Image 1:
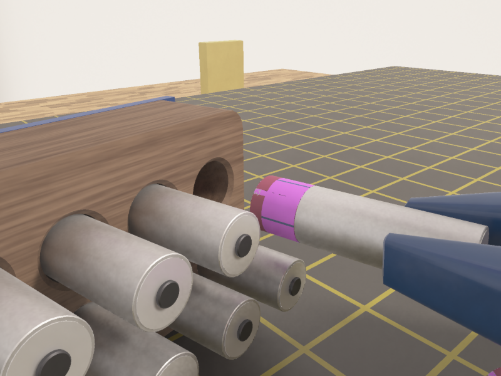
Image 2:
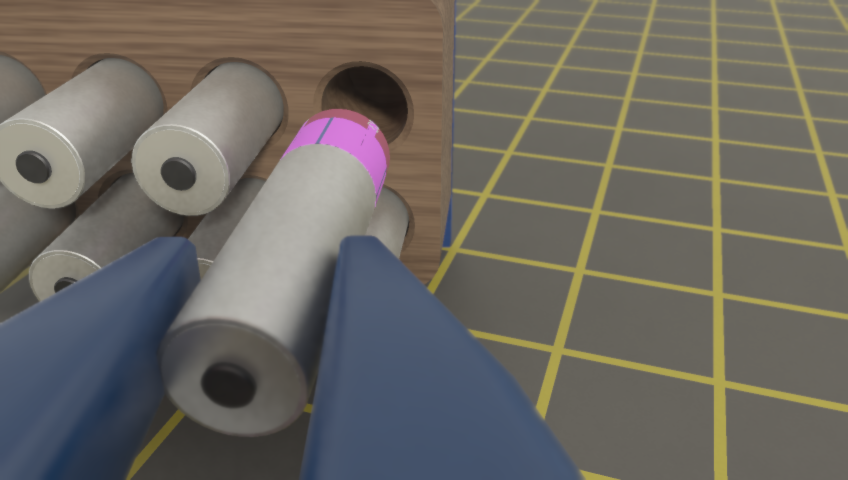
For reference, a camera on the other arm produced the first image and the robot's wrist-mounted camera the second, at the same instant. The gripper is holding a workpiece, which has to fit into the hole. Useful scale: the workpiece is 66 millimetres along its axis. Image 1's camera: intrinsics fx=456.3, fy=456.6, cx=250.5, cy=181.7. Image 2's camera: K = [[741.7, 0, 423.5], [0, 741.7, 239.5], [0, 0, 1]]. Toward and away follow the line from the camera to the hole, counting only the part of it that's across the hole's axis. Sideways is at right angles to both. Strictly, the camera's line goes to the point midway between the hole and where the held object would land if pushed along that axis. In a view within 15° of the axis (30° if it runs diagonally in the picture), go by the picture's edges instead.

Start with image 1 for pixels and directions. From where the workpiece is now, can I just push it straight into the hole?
Yes. It's lined up and straight, so slide it straight in.

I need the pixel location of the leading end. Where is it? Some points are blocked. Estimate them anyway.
[265, 202]

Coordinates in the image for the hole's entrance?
[214, 188]

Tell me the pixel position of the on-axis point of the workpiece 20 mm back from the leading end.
[319, 217]

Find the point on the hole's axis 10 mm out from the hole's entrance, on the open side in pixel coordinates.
[236, 194]

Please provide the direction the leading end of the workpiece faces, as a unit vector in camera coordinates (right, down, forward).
[-0.80, -0.20, 0.56]

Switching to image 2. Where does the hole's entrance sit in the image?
[363, 111]

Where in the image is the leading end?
[342, 153]

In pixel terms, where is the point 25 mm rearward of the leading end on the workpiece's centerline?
[311, 216]

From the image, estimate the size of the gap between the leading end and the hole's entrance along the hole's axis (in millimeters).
22 mm

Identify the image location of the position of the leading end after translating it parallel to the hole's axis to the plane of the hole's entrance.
[363, 111]

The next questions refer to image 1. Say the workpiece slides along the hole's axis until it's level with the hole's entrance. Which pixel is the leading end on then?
[214, 188]
